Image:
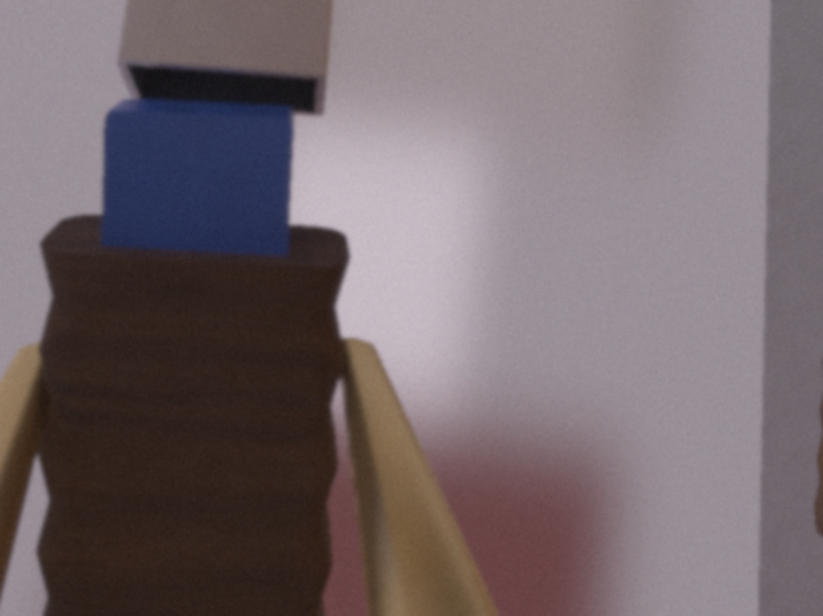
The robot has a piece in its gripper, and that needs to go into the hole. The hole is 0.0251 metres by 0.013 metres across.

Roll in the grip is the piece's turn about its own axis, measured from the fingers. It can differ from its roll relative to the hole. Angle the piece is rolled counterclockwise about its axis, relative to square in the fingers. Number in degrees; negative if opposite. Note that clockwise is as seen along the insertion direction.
3
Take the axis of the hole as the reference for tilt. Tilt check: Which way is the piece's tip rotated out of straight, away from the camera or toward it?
The tip is rotated 28° toward the camera.
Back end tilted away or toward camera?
away
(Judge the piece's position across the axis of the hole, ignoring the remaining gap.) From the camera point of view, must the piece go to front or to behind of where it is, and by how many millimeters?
To behind, 4 mm
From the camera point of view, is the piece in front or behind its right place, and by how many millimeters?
In front, 4 mm
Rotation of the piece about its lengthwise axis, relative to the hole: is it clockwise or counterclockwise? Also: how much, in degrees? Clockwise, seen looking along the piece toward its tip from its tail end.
clockwise, 2°
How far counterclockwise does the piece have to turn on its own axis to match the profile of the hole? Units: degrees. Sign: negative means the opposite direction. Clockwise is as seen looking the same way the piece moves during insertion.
2
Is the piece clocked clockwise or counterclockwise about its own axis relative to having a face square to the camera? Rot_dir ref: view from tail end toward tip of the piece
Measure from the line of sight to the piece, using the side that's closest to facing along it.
counterclockwise
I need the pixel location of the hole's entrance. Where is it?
(224, 89)
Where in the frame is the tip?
(203, 108)
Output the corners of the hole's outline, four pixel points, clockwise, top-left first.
(125, 63), (317, 78), (315, 113), (140, 99)
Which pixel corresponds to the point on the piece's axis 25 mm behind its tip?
(196, 292)
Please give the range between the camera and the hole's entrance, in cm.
13.2 cm
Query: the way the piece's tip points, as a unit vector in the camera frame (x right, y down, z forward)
[0.04, -0.99, -0.14]
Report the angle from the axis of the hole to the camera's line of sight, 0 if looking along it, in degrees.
69°
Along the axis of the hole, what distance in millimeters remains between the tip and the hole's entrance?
5 mm
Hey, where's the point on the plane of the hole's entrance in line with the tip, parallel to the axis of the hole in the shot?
(207, 75)
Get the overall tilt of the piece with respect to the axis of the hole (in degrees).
29°
